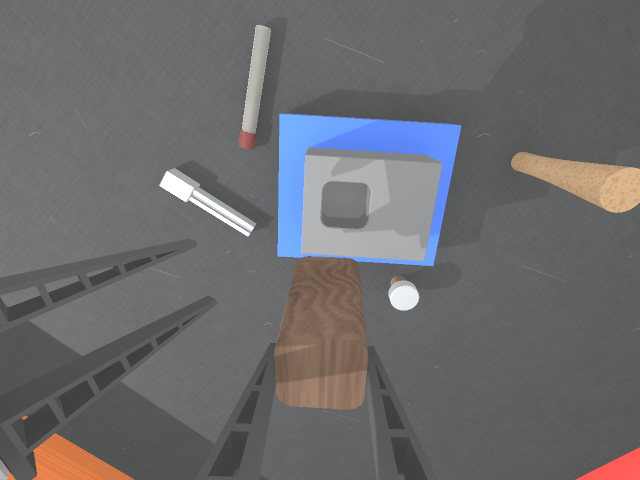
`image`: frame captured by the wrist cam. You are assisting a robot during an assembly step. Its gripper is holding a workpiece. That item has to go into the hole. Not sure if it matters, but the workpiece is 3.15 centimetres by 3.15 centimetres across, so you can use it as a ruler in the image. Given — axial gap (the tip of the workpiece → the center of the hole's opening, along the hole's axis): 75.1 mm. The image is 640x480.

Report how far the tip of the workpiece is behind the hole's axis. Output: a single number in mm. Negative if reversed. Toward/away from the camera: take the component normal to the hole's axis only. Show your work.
Tip at [327, 284], hole at [345, 205]
Gap along the axis ≈ 75.1 mm
Pushed straight in, it lands at [327, 233]
Its miss has a component of 25.7 px away from the viewer
Scale that way ≈ 1.36 px/mm
Offset = 25.7 / 1.36 = 18.9 mm
Answer: 18.9

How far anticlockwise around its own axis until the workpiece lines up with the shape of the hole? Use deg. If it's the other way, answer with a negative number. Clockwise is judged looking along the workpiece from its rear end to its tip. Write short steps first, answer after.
Across its tip, its midline runs from [296, 283] to [358, 286]
Matched to the hole, that would run from [296, 282] to [358, 287]
So it's rolled about 2° anticlockwise
Answer: -2

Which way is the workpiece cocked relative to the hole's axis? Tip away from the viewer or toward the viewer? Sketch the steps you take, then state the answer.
If it were straight, the workpiece would be seen about 29° from end-on
It's seen about 32° from end-on
Its rear end leans 32 - 29 = 3° away from the viewer, so its tip points toward the viewer
Answer: toward

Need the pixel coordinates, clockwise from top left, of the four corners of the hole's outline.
[323, 180], [372, 183], [366, 229], [320, 226]

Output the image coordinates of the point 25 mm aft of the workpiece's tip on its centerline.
[325, 314]

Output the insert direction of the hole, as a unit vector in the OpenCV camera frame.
[0.02, -0.37, 0.93]

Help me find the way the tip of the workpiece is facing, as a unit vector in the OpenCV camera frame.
[0.06, -0.41, 0.91]

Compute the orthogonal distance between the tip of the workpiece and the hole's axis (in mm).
23.5
